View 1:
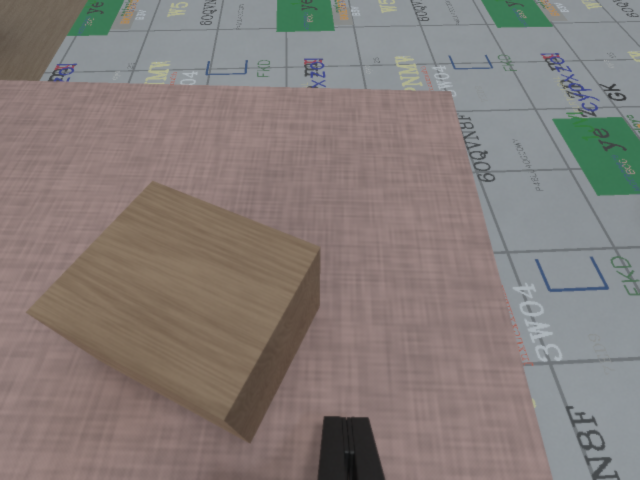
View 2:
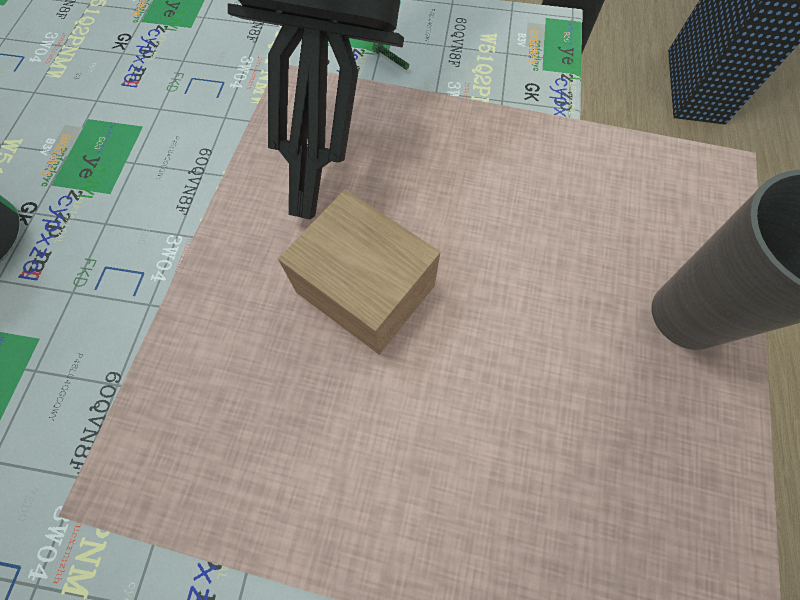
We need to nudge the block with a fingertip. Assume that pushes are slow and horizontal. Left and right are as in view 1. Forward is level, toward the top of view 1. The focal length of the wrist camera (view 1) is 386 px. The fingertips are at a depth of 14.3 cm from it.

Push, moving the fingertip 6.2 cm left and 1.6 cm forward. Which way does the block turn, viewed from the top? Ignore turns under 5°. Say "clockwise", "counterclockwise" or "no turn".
clockwise

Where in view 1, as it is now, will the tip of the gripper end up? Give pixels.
[186, 385]

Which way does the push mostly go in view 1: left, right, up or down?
left
